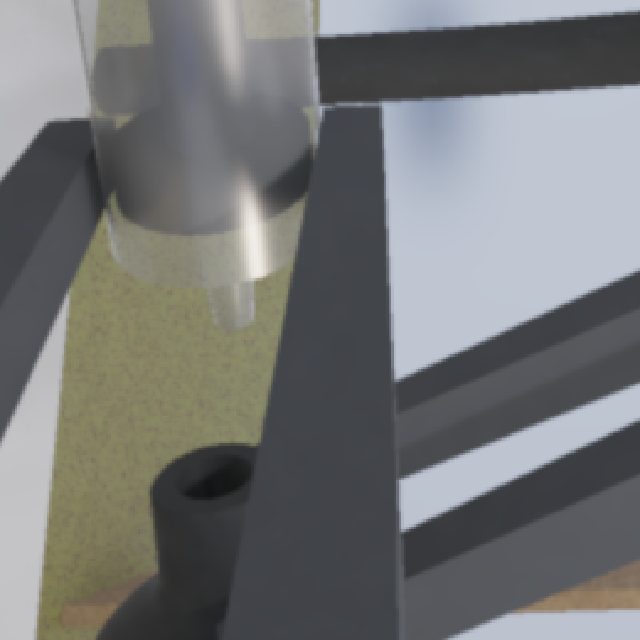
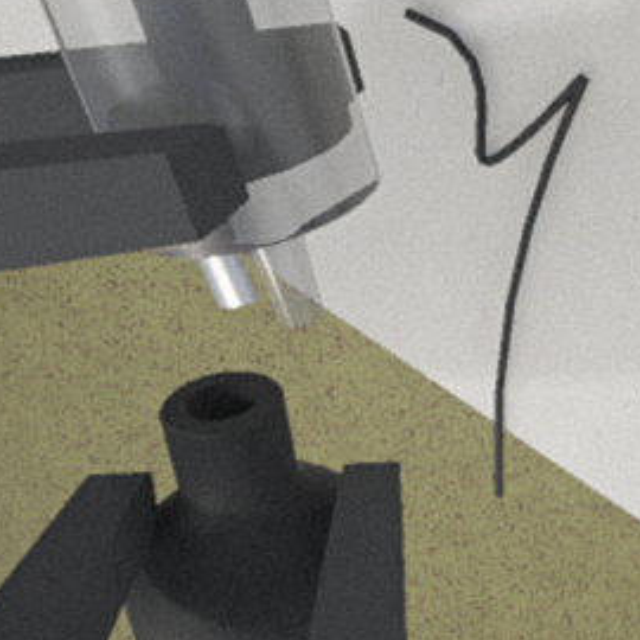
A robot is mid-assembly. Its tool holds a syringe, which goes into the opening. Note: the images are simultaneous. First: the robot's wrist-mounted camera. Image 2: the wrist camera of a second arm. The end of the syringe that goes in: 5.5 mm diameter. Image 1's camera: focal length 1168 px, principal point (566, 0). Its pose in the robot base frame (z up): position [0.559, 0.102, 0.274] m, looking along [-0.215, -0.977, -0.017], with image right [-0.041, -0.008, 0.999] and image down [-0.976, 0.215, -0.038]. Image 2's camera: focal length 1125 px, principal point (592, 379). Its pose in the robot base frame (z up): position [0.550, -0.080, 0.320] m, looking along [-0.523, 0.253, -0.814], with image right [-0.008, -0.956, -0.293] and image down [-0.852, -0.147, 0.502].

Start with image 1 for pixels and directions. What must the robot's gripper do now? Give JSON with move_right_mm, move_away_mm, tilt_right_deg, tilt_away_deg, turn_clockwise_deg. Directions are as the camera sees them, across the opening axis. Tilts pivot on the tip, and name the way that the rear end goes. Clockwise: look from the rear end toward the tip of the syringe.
{"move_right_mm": -3.6, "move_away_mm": -11.5, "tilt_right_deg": 2, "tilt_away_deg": 9, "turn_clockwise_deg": 0}
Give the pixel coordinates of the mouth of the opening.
(214, 476)
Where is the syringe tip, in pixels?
(234, 318)
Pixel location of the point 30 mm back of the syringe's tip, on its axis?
(205, 84)
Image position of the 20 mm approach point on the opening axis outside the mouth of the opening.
(198, 305)
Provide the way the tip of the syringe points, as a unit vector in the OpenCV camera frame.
[0.00, 0.93, 0.37]
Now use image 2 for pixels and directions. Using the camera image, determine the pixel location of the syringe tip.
(303, 317)
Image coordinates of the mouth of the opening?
(221, 400)
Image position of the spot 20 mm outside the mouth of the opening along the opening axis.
(183, 235)
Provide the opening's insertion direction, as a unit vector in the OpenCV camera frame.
[0.01, 0.84, 0.54]
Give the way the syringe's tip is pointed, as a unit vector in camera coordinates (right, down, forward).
[0.18, 0.84, 0.51]
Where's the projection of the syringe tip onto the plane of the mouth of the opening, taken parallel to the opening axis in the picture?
(320, 416)
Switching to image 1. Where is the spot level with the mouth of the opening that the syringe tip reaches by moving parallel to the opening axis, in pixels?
(242, 414)
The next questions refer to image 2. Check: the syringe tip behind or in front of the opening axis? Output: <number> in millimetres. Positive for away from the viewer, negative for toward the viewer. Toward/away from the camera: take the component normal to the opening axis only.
-6.9
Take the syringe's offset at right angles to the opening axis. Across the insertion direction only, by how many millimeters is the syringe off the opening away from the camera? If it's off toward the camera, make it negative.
-6.9 mm
